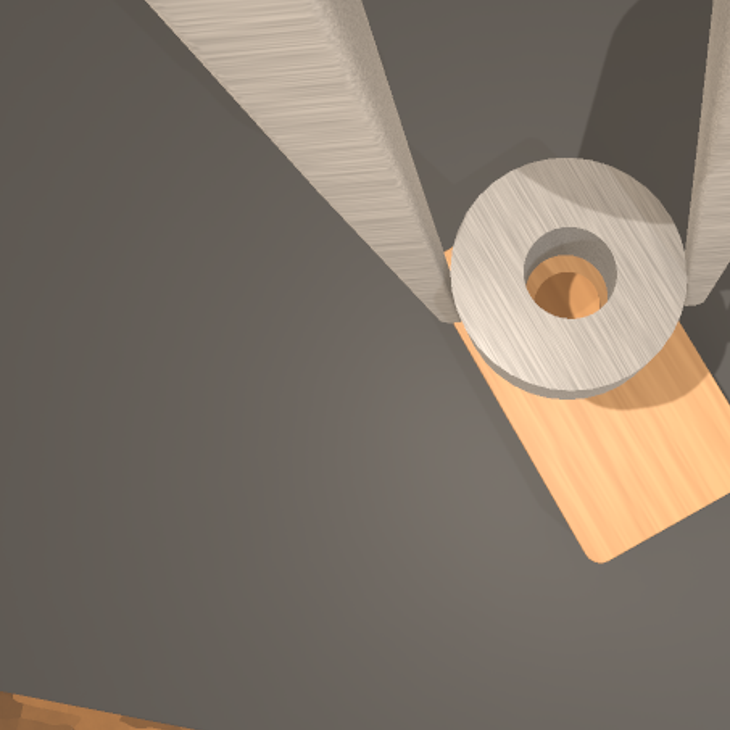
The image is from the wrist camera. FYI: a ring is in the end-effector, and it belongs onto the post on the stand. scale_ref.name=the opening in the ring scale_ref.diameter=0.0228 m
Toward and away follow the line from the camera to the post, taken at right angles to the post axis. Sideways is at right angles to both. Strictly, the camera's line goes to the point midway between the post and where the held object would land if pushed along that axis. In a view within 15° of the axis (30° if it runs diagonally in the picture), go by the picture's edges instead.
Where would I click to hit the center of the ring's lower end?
(566, 295)

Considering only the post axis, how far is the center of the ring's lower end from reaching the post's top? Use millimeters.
15.4 mm

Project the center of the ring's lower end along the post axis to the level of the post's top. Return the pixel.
(572, 308)

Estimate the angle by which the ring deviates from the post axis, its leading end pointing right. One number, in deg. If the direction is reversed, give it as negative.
-10

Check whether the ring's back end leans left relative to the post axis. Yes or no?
no

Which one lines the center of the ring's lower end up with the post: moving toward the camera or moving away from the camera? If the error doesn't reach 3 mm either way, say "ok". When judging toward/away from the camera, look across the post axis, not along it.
ok

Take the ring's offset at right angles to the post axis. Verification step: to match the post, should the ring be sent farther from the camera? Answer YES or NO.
YES
